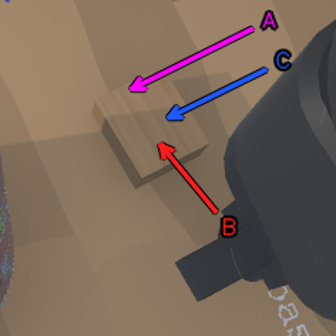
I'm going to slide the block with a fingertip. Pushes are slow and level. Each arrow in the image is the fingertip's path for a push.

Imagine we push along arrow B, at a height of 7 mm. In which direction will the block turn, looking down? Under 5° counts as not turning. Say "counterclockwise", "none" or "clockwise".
none

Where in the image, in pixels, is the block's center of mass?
[148, 128]

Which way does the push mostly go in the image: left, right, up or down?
up

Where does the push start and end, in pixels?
From [215, 211] to [161, 145]
